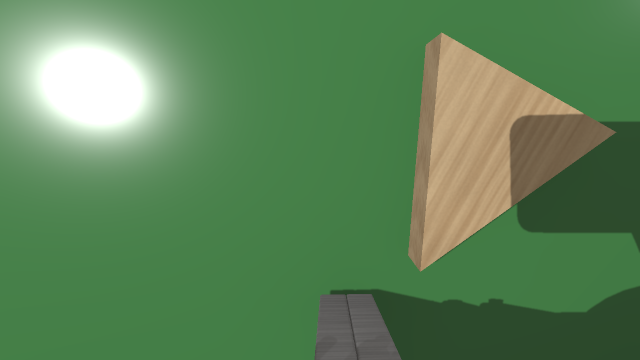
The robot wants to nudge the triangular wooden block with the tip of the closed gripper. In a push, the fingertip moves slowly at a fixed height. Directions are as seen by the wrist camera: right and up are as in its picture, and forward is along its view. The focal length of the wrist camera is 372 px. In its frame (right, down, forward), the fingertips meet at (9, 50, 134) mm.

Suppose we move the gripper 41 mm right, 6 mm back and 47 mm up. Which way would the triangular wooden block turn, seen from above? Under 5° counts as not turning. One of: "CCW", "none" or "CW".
CCW
